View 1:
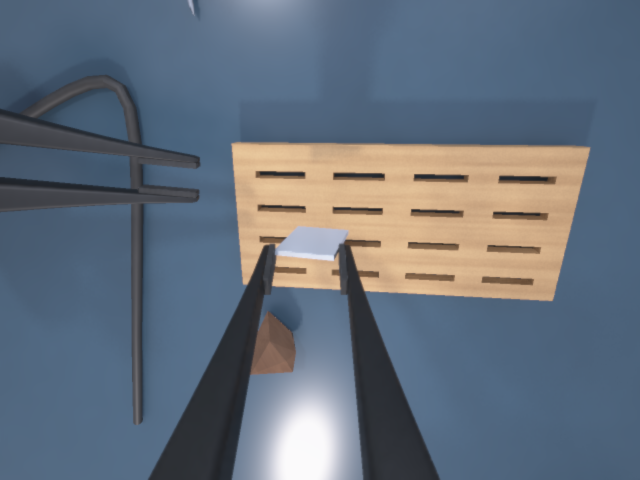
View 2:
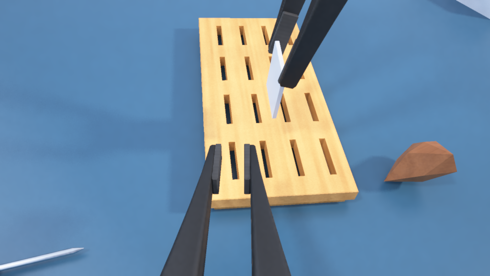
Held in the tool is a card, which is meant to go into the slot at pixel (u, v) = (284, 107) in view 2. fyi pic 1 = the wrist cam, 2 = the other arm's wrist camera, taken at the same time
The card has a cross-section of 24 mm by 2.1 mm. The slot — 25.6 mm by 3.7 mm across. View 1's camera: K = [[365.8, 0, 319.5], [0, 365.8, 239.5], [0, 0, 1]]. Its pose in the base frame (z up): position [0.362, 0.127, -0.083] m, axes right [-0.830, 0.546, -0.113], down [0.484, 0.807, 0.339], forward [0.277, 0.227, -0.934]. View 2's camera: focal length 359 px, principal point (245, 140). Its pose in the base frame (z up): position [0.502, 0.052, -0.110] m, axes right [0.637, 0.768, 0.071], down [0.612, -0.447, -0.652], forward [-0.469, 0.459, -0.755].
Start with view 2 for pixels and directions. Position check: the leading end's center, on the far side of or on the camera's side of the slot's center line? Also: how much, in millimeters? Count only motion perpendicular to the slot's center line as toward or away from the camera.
camera's side, 18.8 mm
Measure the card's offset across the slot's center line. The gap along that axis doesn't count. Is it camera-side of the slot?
Yes.
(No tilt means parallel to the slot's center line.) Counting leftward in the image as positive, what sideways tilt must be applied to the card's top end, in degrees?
2°
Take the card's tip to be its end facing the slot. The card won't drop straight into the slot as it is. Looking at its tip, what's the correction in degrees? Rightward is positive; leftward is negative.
+2°
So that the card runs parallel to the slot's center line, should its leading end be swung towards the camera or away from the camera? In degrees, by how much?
towards, 7 degrees
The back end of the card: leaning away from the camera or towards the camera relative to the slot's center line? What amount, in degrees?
towards, 7 degrees
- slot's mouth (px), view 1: (356, 243)
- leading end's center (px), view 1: (323, 230)
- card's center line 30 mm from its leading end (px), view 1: (304, 253)
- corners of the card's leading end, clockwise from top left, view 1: (298, 226), (348, 229), (348, 234), (298, 230)
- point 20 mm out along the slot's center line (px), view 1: (355, 257)
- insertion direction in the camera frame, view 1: [0.11, -0.34, 0.93]
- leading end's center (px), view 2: (270, 101)
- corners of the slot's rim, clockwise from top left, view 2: (277, 93), (283, 93), (290, 122), (284, 122)
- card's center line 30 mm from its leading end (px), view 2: (280, 61)
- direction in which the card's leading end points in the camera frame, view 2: [-0.09, 0.55, 0.83]
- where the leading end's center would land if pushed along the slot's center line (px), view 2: (266, 126)
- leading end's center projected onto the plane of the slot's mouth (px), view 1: (327, 217)
